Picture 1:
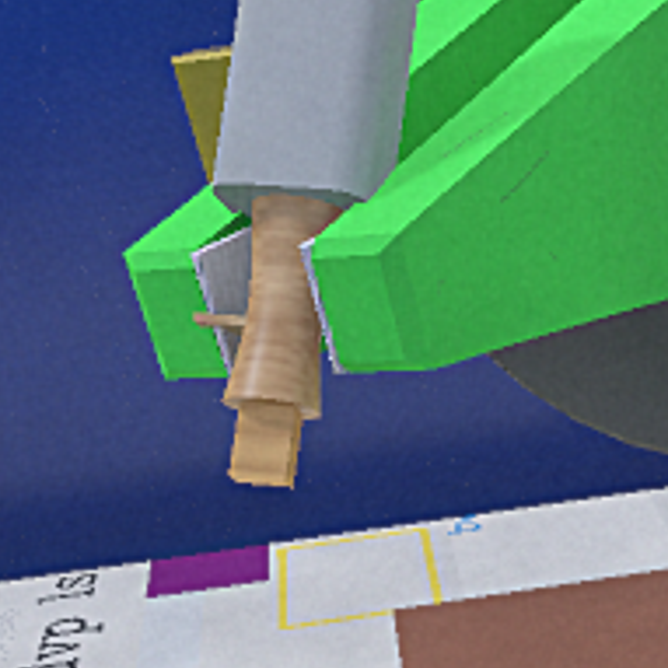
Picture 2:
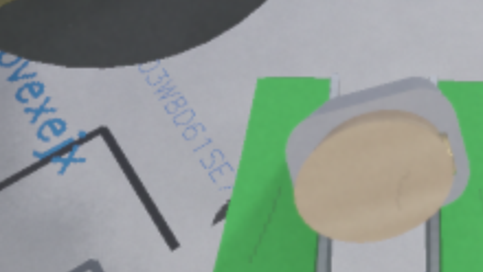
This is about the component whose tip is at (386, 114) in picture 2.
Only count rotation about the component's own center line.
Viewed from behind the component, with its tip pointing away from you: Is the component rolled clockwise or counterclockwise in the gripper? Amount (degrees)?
counterclockwise, 16 deg
